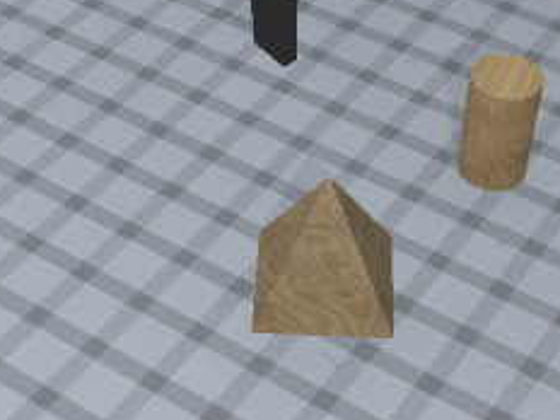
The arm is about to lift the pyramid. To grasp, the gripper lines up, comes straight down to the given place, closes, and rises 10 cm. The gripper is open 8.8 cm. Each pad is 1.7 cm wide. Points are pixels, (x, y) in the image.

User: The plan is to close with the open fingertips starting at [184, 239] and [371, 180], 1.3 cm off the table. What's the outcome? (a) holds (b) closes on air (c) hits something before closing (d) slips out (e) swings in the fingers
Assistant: d
